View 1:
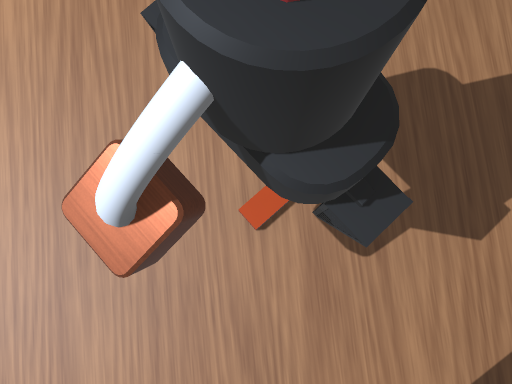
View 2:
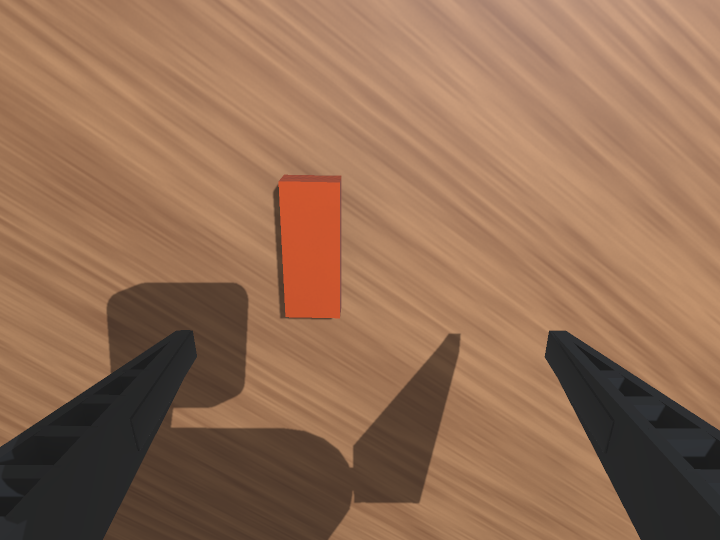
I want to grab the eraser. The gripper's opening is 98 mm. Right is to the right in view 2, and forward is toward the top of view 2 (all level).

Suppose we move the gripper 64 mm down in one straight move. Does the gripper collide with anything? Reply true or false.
true

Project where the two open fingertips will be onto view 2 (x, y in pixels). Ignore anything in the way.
(248, 259) and (491, 259)

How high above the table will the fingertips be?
-13 mm
